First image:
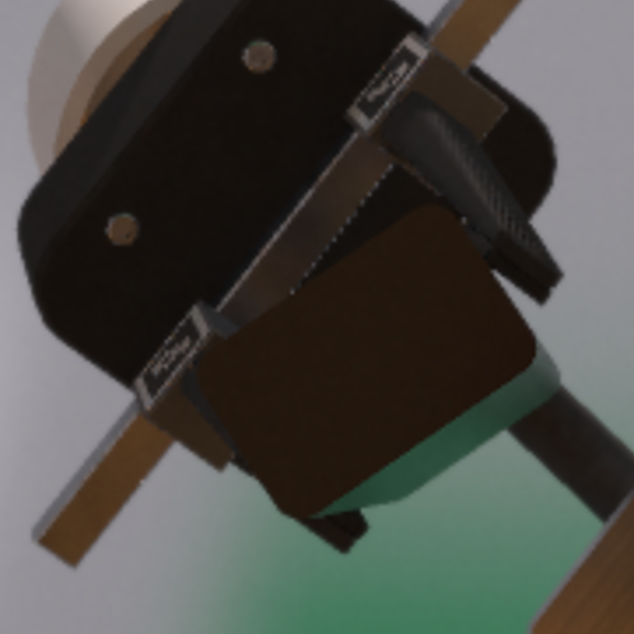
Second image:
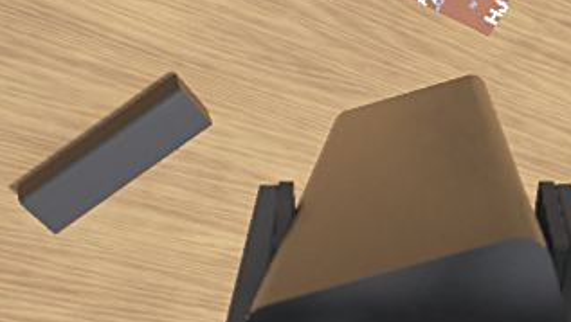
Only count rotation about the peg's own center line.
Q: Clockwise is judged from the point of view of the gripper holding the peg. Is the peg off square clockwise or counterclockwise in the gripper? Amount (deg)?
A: Counterclockwise, 17°

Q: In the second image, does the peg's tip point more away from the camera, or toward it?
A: Away

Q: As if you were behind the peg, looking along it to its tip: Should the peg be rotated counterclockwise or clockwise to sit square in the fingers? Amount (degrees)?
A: Clockwise, 17°
